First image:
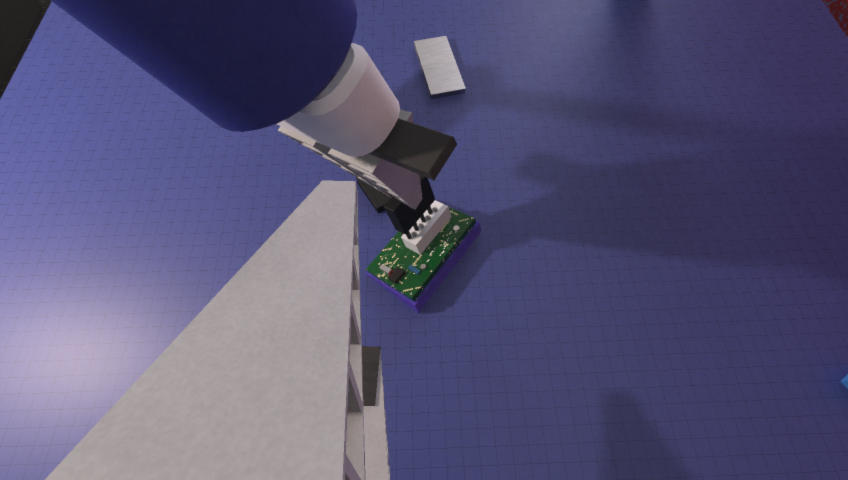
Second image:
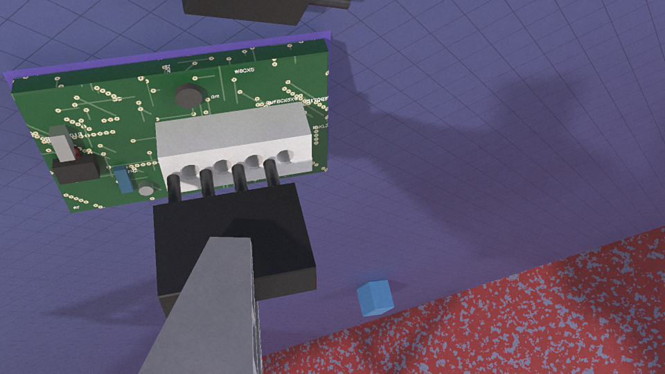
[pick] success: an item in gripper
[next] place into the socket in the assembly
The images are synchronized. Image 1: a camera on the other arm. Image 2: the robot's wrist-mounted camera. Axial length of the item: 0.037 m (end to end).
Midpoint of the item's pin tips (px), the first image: [420, 224]
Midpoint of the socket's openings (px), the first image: [424, 221]
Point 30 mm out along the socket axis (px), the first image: [413, 193]
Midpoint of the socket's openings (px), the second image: [238, 164]
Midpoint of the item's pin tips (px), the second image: [221, 170]
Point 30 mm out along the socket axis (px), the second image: [256, 262]
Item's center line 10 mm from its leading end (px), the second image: [226, 200]
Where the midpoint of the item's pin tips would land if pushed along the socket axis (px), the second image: [221, 167]
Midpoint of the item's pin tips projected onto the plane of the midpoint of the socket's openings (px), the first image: [420, 225]
